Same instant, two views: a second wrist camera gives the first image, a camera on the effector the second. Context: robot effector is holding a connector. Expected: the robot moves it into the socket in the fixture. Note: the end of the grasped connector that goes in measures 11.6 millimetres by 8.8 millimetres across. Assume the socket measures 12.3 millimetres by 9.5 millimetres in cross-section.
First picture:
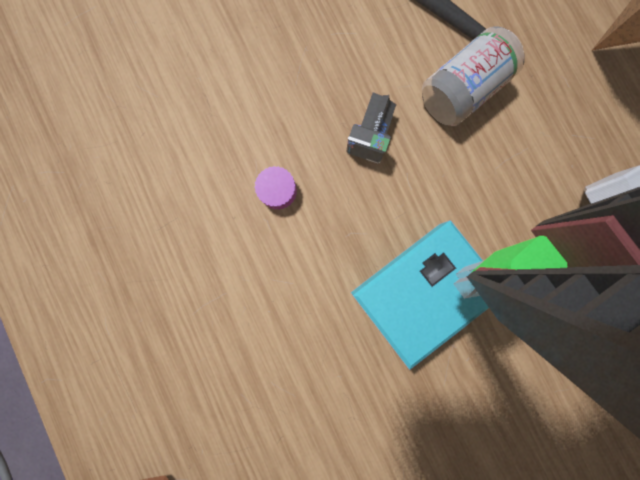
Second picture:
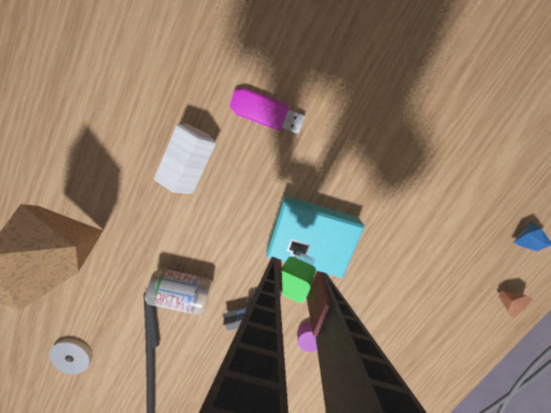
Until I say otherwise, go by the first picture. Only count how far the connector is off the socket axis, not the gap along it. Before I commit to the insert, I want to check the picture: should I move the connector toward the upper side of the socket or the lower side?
Move it toward the upper side in the picture.

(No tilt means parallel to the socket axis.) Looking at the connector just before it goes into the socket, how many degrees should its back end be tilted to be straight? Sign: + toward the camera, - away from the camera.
+11°

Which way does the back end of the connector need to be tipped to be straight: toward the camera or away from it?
The back end needs to be tipped toward the camera.

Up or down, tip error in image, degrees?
Down 12°

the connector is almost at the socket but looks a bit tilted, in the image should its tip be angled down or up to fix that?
its tip should be angled up.

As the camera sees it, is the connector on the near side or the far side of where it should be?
the far side

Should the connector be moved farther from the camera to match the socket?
No

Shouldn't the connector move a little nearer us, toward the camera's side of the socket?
Yes
